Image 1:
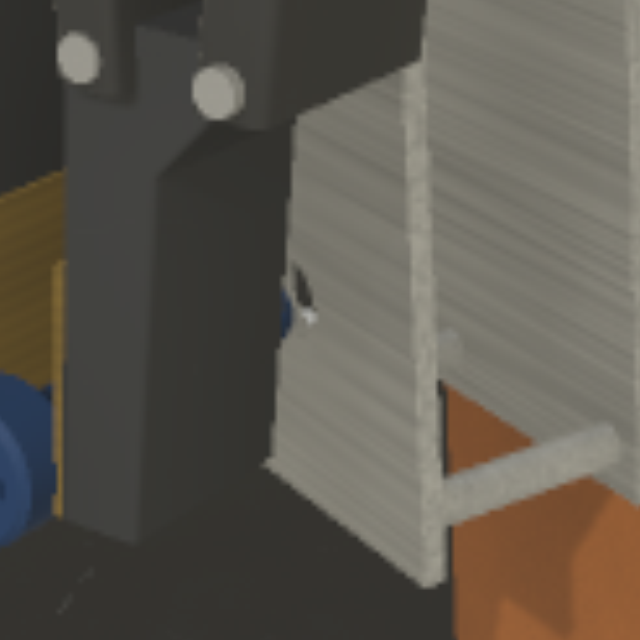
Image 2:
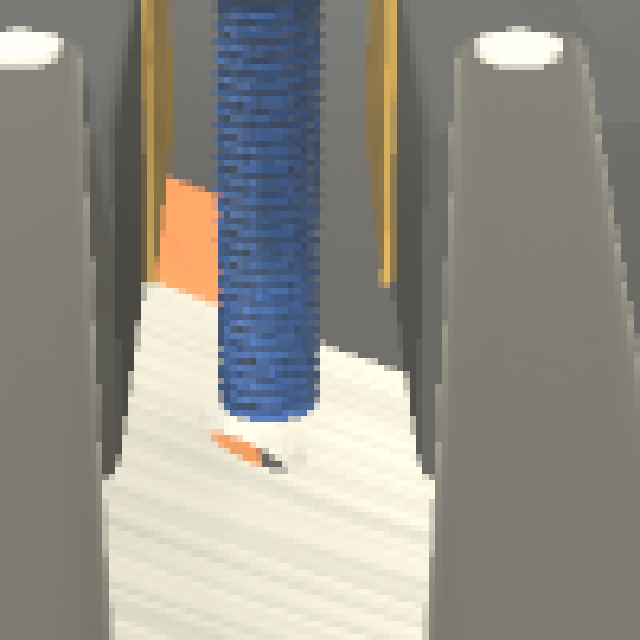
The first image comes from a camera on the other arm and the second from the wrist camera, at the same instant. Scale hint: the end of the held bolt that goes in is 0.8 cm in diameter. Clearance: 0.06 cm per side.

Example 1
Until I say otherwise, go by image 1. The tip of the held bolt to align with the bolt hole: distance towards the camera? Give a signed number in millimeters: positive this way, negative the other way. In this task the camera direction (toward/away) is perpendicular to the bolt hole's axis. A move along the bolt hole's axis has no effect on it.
-0.4

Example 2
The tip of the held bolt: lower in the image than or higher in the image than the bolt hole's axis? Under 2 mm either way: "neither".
neither

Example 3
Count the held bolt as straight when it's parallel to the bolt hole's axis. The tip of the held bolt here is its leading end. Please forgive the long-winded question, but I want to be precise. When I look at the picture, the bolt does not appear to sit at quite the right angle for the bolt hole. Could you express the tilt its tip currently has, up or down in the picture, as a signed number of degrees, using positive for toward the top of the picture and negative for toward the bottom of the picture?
+9°

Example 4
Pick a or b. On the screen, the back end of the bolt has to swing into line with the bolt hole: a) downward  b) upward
b

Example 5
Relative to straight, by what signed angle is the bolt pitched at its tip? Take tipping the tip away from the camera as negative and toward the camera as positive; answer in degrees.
-23°

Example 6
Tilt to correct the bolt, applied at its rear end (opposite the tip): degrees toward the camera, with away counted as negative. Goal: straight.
-23°
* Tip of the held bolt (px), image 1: x=266, y=307
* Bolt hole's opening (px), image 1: x=293, y=298
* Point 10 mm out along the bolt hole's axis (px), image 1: x=212, y=322
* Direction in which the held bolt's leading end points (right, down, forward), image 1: [0.49, -0.18, 0.85]
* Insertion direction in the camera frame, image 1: [0.81, -0.15, 0.57]
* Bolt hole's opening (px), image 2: x=255, y=438
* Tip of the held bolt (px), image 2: x=268, y=400
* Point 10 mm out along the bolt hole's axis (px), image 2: x=308, y=335
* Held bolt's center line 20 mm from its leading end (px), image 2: x=268, y=171
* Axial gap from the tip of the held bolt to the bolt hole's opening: 3.6 mm
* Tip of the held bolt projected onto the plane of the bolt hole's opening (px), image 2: x=249, y=436
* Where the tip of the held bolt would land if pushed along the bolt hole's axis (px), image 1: x=295, y=299
